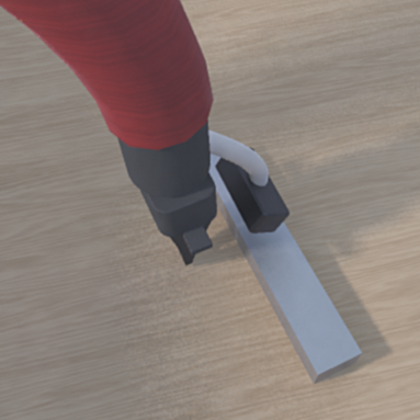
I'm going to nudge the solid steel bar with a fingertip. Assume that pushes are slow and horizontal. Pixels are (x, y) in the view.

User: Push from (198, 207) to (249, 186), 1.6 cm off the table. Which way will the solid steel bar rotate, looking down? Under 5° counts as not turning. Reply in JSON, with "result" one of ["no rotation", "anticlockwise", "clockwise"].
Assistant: {"result": "clockwise"}
